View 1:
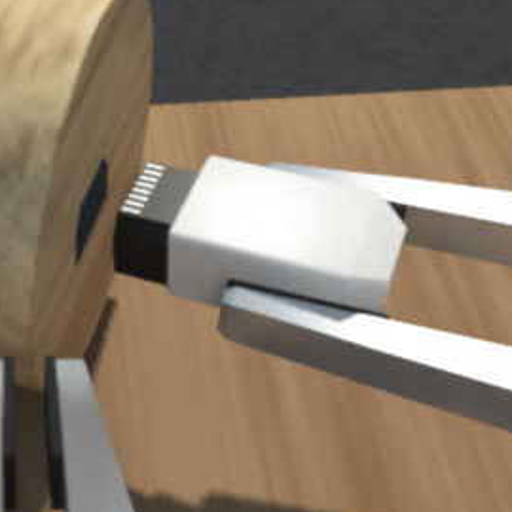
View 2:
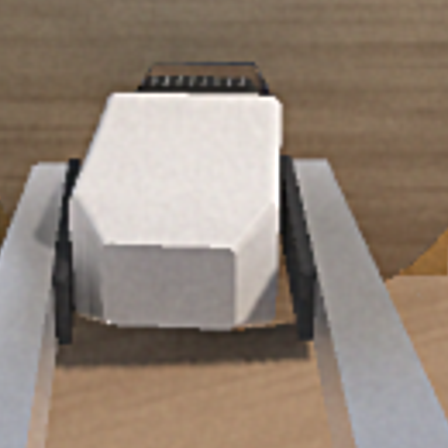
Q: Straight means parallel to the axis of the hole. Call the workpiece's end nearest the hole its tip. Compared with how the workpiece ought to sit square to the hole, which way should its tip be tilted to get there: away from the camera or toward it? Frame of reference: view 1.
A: Toward it
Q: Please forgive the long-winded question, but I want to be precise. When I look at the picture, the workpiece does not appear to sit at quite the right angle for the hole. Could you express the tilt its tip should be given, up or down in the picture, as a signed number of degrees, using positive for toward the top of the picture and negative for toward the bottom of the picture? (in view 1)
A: -2°
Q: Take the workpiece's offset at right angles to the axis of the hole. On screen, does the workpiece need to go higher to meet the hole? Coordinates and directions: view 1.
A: No
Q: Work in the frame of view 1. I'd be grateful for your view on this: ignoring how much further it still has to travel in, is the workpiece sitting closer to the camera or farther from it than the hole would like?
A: closer
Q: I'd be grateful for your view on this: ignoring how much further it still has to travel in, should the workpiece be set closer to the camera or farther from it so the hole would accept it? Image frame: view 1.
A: farther
